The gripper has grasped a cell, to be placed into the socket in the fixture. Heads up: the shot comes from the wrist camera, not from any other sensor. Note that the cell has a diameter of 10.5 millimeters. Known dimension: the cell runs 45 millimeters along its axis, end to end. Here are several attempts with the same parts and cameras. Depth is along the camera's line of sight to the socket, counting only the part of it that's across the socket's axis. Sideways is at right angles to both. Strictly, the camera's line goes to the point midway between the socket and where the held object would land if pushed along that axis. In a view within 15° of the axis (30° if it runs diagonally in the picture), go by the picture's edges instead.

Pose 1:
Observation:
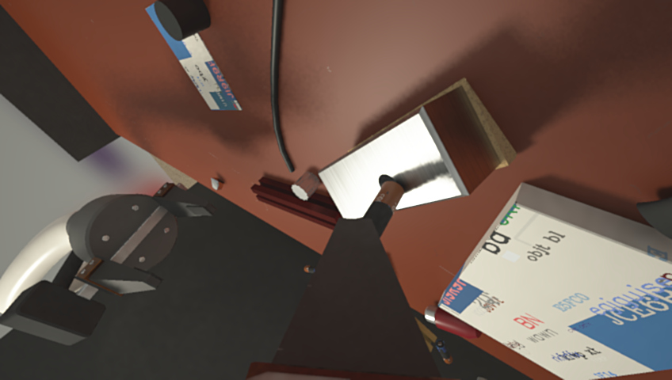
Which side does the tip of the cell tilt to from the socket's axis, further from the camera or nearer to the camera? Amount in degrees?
further, 2 degrees
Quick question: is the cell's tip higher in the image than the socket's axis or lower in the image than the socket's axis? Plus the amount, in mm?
lower, 3.4 mm
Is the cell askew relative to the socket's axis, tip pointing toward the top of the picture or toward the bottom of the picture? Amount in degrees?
up, 17 degrees
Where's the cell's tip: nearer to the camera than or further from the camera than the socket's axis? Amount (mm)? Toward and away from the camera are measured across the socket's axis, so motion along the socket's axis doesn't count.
nearer, 3.4 mm
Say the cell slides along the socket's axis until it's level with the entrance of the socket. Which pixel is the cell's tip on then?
(396, 187)

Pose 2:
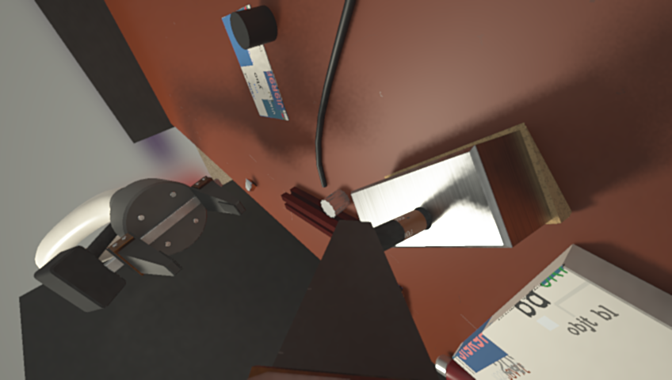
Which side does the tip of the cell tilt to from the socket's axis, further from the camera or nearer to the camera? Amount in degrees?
0 degrees
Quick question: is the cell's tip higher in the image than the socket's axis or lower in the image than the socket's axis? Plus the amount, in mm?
0.0 mm
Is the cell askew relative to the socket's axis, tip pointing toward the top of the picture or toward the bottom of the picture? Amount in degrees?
0 degrees
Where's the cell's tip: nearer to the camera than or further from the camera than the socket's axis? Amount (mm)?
0.0 mm
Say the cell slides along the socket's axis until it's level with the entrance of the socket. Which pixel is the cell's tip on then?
(421, 218)
